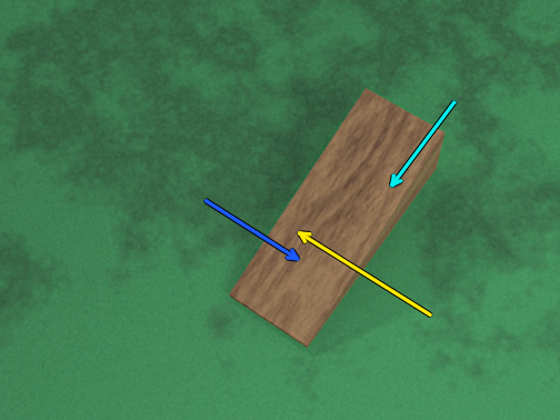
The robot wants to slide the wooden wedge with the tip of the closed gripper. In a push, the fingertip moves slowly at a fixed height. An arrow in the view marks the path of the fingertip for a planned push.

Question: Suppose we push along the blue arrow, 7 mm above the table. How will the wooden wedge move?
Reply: It slides, and turns counterclockwise by about 20° (seen from above).
